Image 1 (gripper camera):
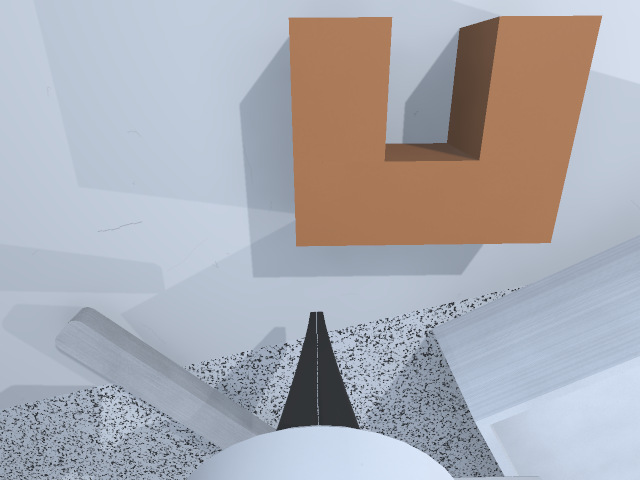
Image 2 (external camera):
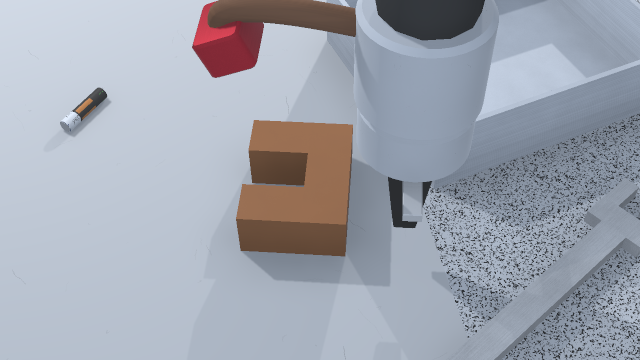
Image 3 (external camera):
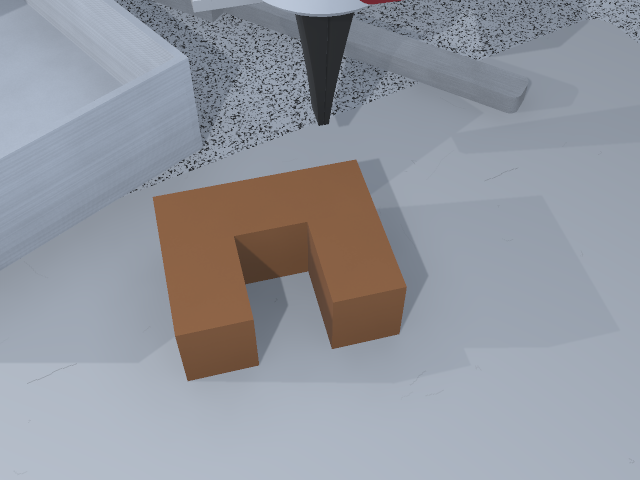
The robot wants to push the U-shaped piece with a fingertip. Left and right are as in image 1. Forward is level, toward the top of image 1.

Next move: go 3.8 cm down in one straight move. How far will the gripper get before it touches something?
About 2.9 cm
